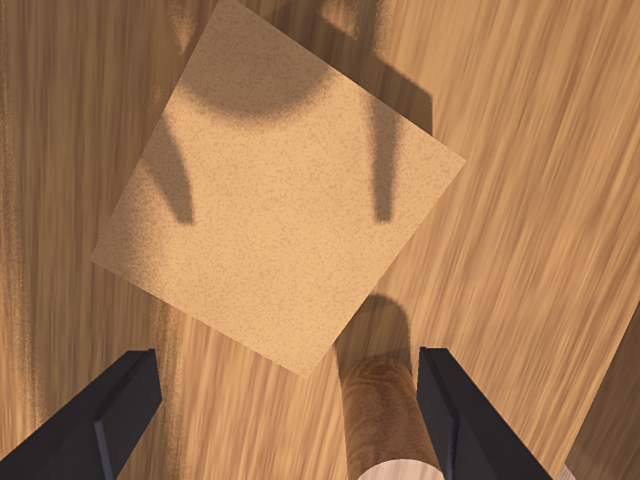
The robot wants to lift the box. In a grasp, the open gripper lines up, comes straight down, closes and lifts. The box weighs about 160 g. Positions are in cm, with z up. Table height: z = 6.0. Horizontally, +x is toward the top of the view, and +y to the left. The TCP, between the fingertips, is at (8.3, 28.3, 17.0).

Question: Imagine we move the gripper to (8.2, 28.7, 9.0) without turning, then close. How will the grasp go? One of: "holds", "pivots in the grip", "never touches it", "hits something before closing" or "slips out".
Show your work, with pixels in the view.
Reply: Open fingertips: (218, 275) and (369, 273)
Their height above the table: 3.0 cm
Way in: a finger hits the box at (207, 306).
Answer: hits something before closing
